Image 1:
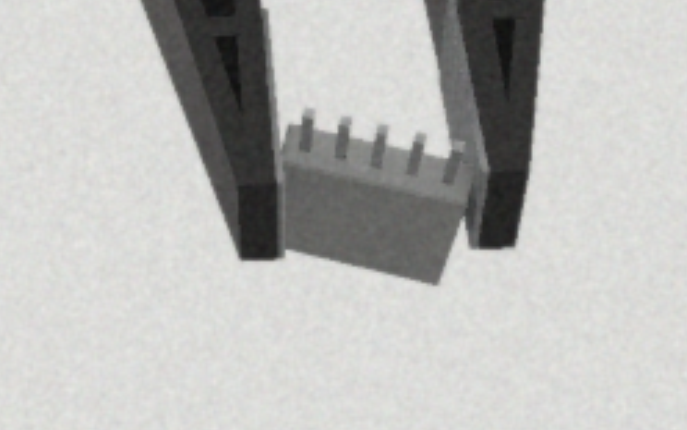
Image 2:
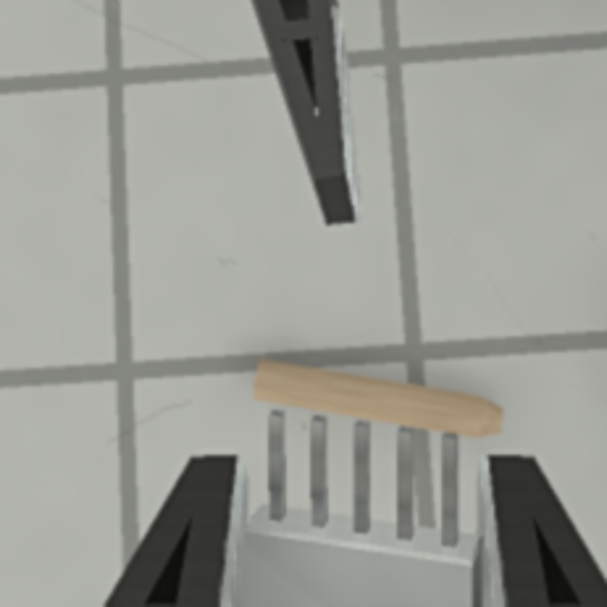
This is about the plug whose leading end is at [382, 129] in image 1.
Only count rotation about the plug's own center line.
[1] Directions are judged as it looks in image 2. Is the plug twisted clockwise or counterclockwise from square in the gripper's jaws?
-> clockwise
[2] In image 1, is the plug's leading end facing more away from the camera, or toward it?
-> toward
